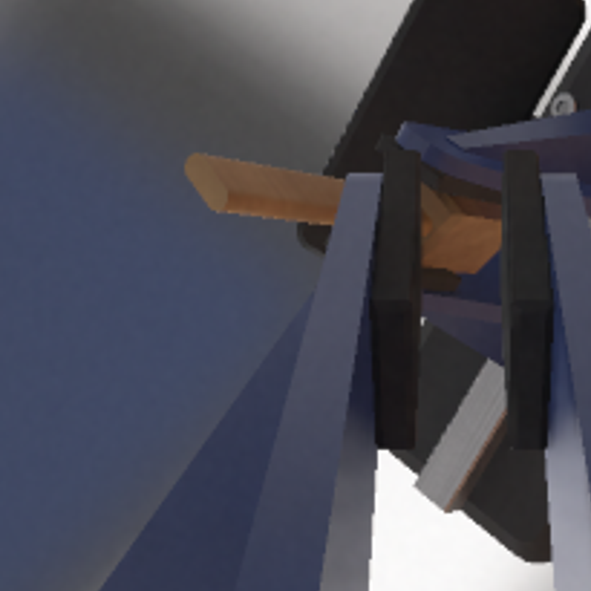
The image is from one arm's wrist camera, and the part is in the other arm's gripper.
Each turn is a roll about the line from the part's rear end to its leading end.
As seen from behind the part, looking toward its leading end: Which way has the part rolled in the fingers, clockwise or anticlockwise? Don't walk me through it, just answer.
anticlockwise
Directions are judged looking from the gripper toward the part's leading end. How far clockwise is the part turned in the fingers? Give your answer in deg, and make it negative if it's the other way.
-15.3
